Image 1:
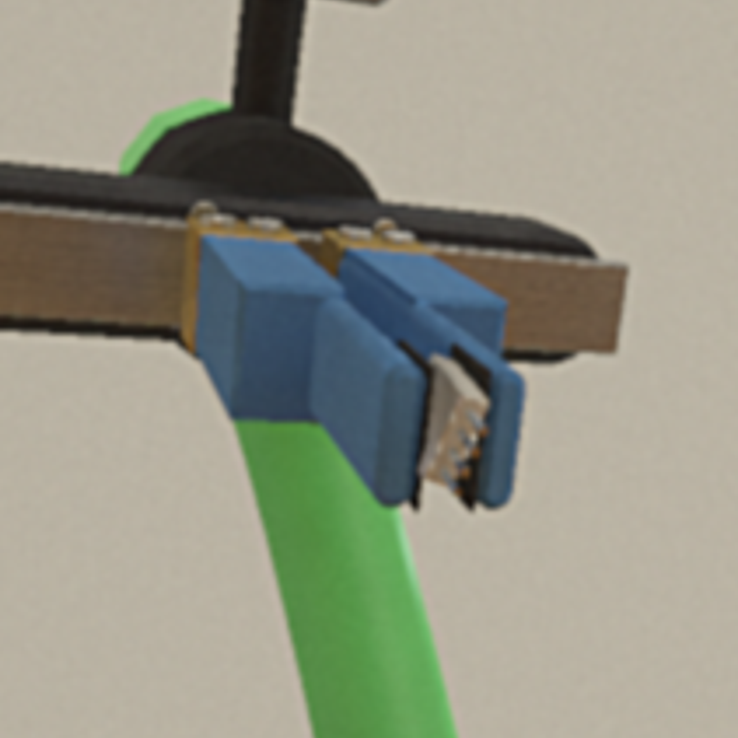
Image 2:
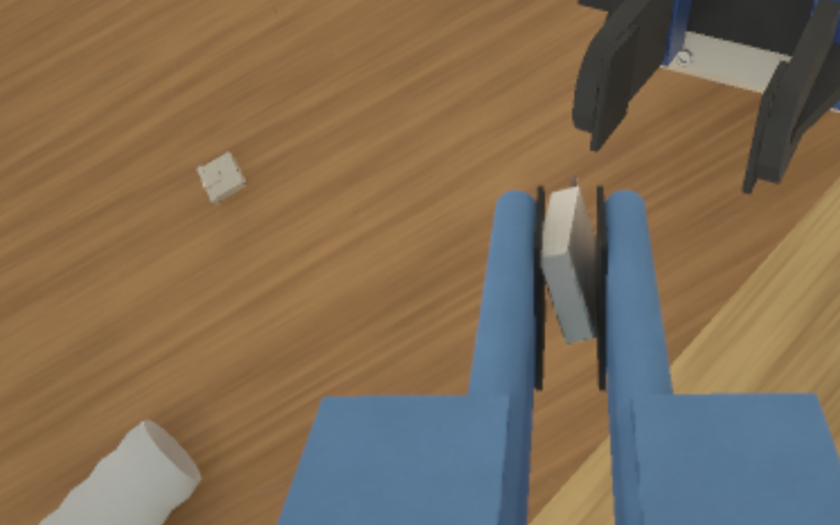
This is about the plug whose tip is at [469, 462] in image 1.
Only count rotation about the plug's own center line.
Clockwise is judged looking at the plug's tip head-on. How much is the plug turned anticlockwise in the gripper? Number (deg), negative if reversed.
-16
